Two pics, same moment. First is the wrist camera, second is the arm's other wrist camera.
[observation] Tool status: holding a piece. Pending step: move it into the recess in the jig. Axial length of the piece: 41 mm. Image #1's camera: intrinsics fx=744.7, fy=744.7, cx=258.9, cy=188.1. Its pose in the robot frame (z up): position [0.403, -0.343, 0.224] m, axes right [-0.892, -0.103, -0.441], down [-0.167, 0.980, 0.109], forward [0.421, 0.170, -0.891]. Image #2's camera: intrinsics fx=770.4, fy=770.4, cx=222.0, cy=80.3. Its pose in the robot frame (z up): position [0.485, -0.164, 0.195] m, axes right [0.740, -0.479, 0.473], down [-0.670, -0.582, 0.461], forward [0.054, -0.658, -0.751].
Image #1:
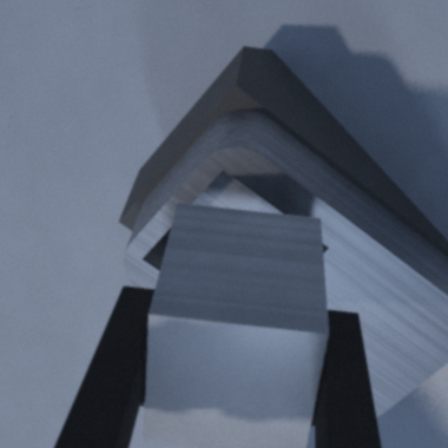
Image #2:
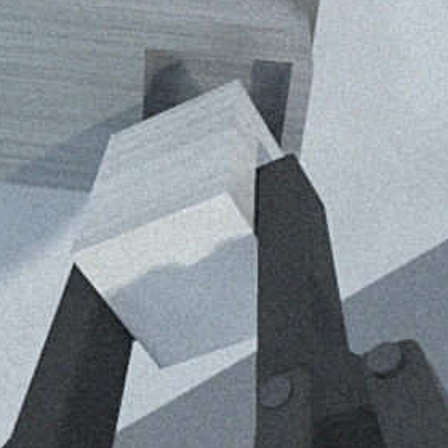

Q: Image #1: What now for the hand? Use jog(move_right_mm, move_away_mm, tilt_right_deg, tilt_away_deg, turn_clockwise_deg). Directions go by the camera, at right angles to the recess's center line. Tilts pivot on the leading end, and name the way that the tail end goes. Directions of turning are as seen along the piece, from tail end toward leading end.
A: jog(-2.4, 4.0, 0, 0, 33)
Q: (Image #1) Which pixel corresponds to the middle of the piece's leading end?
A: (242, 268)
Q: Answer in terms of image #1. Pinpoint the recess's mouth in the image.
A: (234, 253)
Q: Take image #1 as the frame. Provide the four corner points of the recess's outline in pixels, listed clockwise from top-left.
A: (223, 169), (329, 248), (244, 328), (141, 259)
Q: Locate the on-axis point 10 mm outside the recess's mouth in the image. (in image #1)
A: (231, 276)
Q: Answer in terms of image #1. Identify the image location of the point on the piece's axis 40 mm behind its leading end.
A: (231, 386)
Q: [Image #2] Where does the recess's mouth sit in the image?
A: (213, 118)
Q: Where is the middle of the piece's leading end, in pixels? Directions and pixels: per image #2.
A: (208, 162)
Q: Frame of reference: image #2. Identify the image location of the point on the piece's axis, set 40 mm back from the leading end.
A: (191, 284)
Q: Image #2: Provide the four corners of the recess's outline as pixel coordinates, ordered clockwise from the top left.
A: (145, 48), (292, 62), (275, 182), (140, 169)
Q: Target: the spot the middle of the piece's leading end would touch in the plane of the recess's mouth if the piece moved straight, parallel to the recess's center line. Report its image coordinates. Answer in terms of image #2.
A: (212, 134)
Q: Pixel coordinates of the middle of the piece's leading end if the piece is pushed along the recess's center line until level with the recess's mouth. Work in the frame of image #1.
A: (245, 241)
